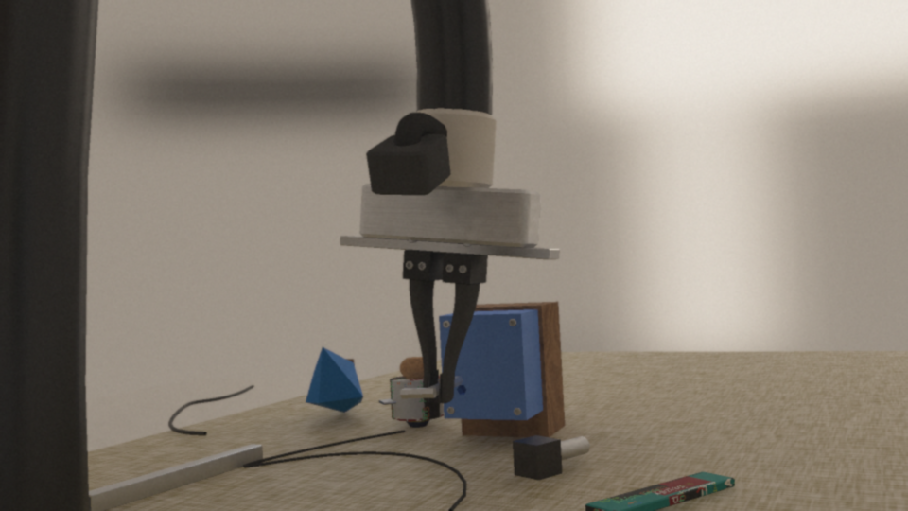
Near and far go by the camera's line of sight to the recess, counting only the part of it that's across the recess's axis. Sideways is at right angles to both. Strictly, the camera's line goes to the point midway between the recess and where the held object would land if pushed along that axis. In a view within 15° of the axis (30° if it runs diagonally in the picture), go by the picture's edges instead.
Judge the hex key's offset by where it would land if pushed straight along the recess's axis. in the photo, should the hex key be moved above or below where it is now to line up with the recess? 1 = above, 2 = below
2
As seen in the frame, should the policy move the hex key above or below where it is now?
Below
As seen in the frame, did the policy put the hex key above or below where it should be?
Above
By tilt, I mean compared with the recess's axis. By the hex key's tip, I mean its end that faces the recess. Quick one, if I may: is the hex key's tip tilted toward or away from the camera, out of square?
Away
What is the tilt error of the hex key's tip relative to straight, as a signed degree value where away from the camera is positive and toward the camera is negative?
+2°
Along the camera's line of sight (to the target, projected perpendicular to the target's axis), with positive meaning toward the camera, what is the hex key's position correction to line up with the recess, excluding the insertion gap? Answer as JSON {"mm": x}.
{"mm": -7.1}
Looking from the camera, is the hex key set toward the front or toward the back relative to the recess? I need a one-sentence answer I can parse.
It is set toward the front.
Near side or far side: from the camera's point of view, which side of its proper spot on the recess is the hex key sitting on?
Near side
